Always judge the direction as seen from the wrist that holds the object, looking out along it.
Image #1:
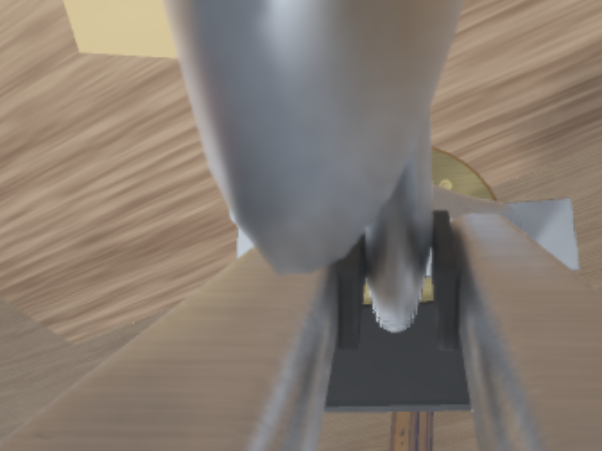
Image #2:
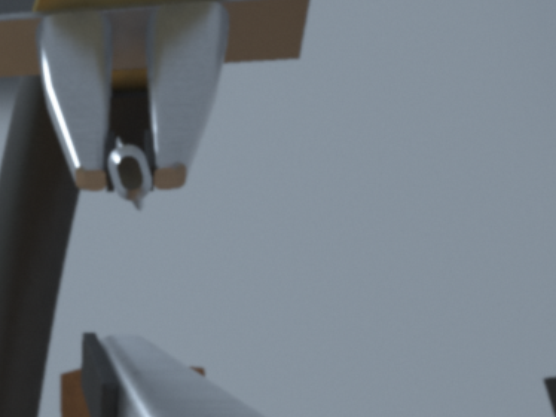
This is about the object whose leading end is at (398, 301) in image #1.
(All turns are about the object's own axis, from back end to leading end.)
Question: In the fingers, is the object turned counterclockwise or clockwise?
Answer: Clockwise

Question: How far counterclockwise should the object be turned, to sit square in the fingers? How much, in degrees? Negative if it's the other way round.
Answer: 16
